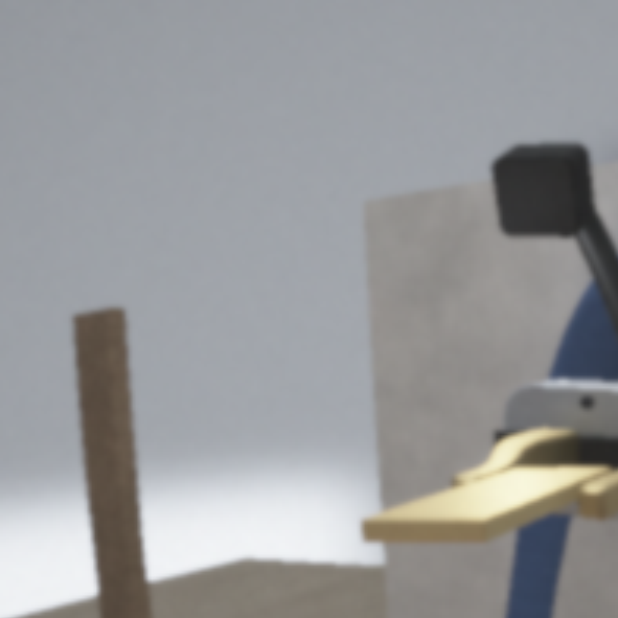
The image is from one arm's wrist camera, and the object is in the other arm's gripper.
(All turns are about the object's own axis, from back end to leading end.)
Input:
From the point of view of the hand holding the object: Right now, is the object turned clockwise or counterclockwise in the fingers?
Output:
Clockwise
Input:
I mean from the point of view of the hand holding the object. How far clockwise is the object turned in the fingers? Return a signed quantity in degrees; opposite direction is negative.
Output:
+5
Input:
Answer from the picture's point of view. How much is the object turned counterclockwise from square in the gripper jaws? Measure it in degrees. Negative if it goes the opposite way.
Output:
+5
